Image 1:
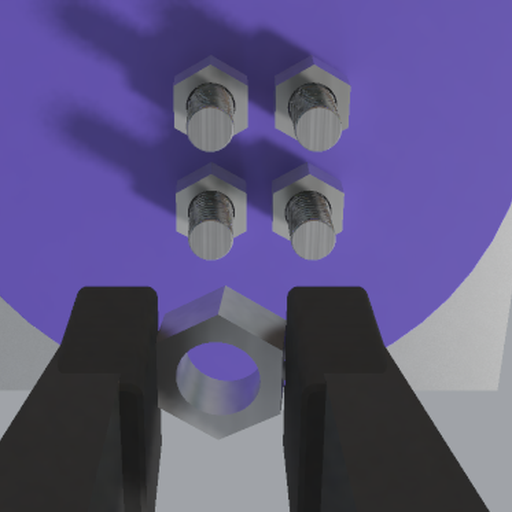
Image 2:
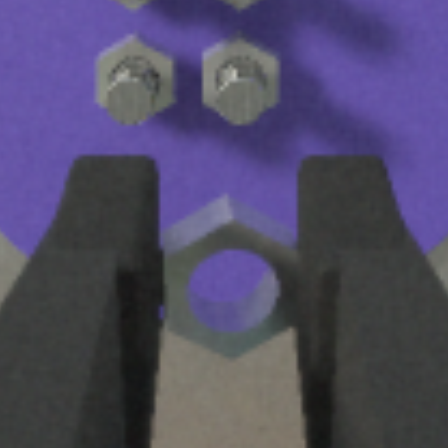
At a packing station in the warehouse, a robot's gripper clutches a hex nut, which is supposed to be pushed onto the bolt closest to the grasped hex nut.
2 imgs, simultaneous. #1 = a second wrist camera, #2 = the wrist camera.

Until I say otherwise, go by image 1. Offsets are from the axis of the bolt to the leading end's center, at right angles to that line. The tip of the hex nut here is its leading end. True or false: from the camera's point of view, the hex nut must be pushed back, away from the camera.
False

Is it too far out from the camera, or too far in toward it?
Too far out from the camera, 2.1 mm.
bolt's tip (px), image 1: (210, 129)
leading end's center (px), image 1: (225, 346)
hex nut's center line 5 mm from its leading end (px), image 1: (220, 370)
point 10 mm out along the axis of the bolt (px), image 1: (209, 149)
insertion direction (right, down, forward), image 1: [0.00, -0.48, 0.88]
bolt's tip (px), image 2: (241, 101)
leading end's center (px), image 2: (224, 263)
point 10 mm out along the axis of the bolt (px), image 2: (241, 119)
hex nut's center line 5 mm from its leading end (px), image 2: (230, 283)
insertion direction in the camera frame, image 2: [0.00, -0.35, 0.94]
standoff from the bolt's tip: 68.1 mm
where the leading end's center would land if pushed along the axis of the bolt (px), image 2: (226, 89)
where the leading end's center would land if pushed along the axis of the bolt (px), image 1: (224, 142)

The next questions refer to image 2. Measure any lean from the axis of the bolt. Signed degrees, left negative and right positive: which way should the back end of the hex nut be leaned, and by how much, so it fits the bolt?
-6°

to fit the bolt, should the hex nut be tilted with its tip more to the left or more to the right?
right
